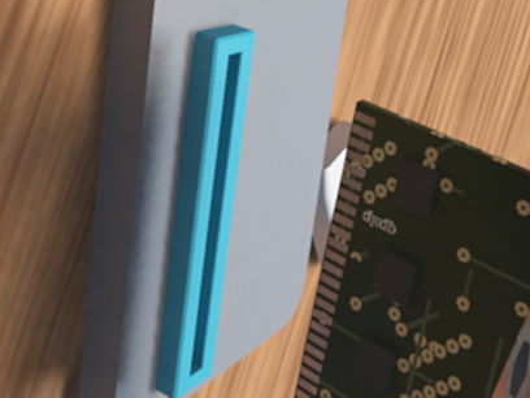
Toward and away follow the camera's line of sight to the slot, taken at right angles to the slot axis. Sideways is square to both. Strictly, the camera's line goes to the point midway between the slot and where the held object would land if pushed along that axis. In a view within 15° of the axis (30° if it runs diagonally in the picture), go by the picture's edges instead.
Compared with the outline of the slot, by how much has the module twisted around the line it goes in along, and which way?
Clockwise, 3°.

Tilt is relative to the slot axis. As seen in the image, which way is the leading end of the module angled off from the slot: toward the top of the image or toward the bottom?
top

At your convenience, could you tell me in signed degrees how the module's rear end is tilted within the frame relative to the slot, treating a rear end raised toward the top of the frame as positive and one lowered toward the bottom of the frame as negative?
-3°

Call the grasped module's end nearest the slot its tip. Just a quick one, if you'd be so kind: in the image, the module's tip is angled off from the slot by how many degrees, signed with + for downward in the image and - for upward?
-3°

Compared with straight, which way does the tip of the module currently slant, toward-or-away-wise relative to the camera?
Away from the camera
